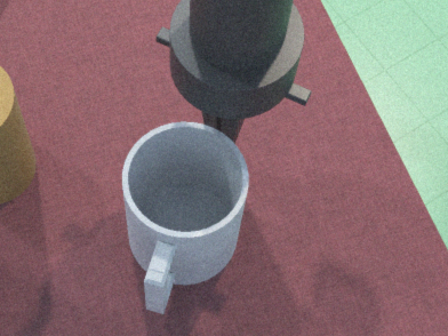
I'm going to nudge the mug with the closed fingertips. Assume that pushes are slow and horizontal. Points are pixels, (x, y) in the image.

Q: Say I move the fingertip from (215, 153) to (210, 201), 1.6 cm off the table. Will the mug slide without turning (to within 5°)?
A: No
